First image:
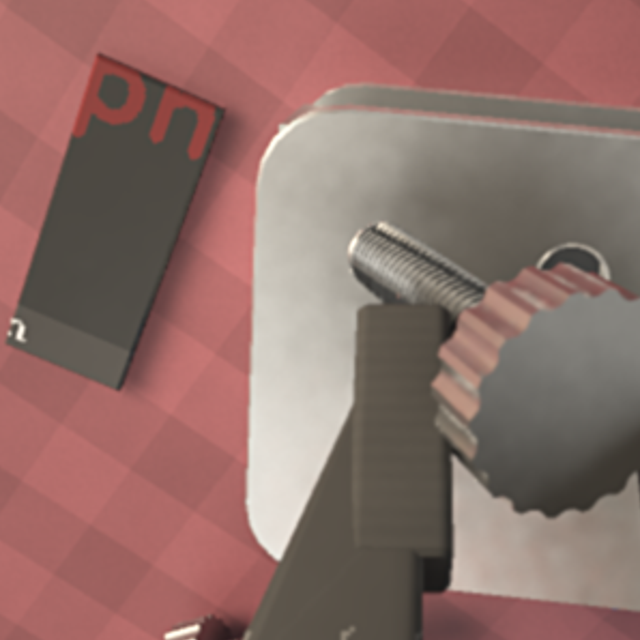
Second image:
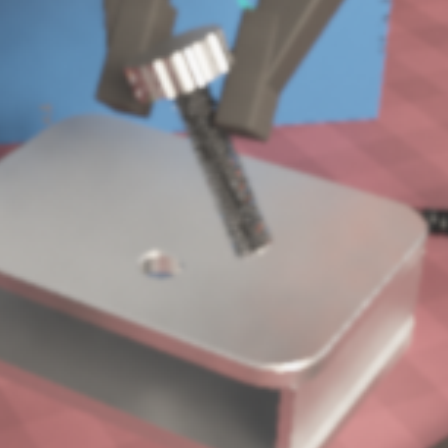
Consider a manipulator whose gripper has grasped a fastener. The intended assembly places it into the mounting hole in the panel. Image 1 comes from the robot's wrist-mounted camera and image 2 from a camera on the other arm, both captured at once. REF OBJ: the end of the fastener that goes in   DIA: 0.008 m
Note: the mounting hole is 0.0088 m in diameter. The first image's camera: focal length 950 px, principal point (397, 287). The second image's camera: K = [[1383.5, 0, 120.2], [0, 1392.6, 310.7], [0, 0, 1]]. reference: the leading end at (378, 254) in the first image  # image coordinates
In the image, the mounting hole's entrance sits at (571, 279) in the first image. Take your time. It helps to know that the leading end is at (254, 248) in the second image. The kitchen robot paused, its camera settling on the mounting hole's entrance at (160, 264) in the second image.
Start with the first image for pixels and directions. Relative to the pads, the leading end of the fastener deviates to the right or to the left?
Left

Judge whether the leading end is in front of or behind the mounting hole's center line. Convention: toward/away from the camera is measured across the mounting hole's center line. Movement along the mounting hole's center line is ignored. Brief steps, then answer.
The first image: leading end at (378, 254), mounting hole at (571, 279)
The second image: leading end at (254, 248), mounting hole at (160, 264)
Let g be the gap along the axis, d the offset away from the first image's camera, and s the offset to the right in the first image
s ≈ -23.5 mm
In the first image it looks -9.8 mm out along the axis: 0.33 g + 0.91 d + 0.26 s = -9.8
In the second image it looks 3.3 mm out along the axis: 0.83 g + 0.51 d + 0.21 s = 3.3
Solving: g = 16.0 mm, d = -9.8 mm
Final answer: In front

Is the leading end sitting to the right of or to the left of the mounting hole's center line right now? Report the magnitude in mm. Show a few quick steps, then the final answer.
Leading end at (378, 254), mounting hole at (571, 279)
Gap along the axis ≈ 15.9 mm
Pushed straight in, it lands at (389, 219)
Its miss has a component of 179.0 px to the left
Scale that way ≈ 7.62 px/mm
Offset = 179.0 / 7.62 = 23.5 mm
Final answer: 23.5 mm left

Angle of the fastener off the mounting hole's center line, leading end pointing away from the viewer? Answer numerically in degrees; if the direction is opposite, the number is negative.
-3

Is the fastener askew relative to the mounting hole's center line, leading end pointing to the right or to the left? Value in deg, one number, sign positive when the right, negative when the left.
-26
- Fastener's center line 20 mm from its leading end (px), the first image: (454, 311)
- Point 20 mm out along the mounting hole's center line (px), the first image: (590, 335)
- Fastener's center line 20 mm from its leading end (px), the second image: (216, 155)
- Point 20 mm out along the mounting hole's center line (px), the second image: (161, 182)
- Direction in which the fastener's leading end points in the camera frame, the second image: [0.39, 0.86, 0.34]
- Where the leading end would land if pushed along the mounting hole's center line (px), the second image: (250, 315)

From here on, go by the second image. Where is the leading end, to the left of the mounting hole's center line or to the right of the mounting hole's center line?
Right

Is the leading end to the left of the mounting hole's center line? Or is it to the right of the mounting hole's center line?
Right
